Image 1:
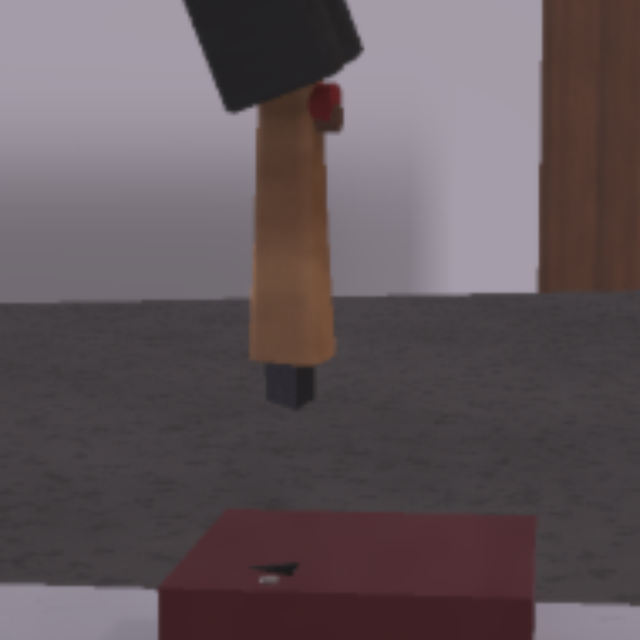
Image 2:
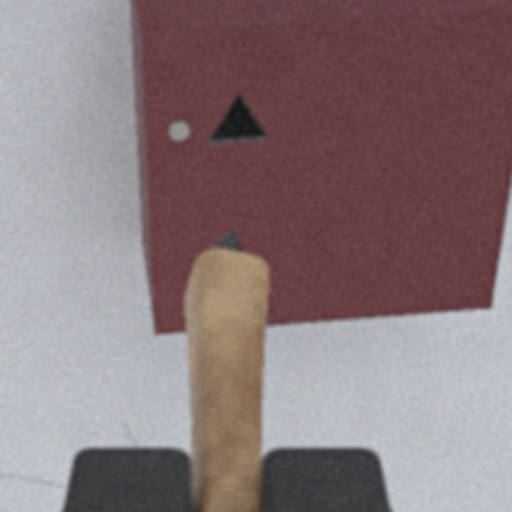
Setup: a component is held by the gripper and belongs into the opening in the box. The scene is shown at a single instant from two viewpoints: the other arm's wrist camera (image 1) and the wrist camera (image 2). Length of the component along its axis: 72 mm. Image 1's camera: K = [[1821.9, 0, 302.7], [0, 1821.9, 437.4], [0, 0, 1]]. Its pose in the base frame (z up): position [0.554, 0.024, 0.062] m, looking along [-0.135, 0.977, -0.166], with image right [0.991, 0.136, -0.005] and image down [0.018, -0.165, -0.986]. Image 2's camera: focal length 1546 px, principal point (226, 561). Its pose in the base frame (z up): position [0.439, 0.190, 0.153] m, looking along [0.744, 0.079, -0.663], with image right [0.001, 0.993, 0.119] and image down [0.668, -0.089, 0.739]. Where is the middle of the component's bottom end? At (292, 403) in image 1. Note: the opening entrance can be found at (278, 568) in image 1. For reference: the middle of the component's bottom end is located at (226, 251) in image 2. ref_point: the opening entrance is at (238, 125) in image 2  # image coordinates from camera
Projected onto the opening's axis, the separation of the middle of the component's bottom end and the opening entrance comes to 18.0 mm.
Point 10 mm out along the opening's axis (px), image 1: (277, 474)
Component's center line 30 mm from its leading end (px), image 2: (226, 482)
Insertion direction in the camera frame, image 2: [-0.12, -0.74, 0.66]
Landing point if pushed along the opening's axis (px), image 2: (205, 145)
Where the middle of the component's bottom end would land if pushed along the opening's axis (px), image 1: (293, 576)

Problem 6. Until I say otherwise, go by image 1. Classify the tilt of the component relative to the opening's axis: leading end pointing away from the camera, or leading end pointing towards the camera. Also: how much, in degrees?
Away, 7°

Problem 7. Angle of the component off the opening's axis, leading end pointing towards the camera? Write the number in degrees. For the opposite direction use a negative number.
-7

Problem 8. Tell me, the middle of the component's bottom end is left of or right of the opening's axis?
Right

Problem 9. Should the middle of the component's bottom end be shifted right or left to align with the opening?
Left

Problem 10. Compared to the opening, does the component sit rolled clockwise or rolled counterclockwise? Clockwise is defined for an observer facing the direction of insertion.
Clockwise

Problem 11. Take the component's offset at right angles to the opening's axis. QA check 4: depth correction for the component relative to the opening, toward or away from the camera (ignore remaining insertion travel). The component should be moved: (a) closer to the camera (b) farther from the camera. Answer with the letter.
b

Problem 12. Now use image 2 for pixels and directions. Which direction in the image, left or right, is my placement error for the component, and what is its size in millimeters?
Left, 3.7 mm

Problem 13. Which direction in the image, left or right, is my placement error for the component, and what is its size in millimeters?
Left, 3.7 mm
